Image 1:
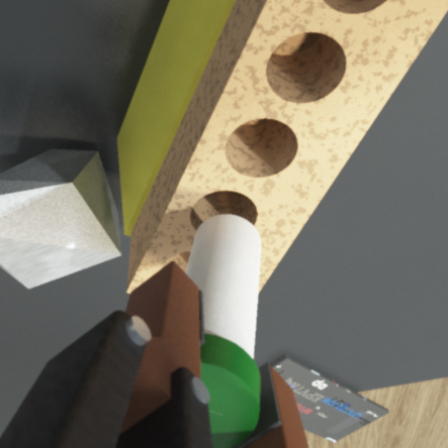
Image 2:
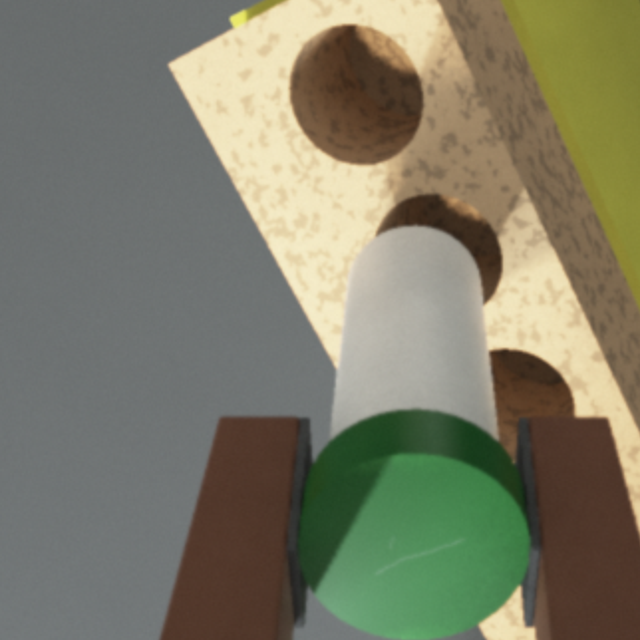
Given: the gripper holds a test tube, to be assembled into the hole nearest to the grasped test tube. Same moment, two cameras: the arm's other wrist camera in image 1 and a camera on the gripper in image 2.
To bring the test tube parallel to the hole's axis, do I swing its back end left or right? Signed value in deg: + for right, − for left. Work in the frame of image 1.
8.1
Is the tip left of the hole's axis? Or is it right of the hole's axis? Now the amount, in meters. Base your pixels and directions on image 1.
0.000 m
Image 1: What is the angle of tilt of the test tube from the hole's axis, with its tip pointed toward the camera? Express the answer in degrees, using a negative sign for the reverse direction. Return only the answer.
-13.8
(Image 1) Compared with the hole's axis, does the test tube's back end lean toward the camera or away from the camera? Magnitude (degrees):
toward, 13.8 degrees
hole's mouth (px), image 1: x=223, y=216
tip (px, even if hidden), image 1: x=227, y=241
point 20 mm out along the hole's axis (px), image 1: x=228, y=260
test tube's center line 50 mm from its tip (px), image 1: x=209, y=349
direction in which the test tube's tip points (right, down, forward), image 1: [0.14, -0.40, 0.90]
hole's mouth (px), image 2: x=437, y=258
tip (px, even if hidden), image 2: x=414, y=286
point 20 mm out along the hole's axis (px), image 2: x=402, y=307
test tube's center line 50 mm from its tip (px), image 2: x=414, y=458
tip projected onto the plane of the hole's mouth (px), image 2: x=433, y=259
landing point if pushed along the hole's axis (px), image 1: x=225, y=217
